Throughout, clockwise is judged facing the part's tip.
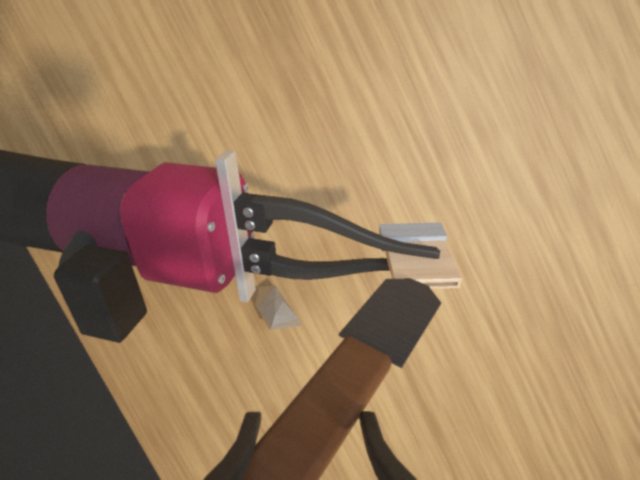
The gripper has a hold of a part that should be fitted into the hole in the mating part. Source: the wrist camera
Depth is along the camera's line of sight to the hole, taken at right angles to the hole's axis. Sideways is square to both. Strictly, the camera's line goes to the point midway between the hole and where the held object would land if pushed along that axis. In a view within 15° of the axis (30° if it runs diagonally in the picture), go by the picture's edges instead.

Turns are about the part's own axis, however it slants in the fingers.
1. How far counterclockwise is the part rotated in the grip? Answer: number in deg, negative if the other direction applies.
3.6
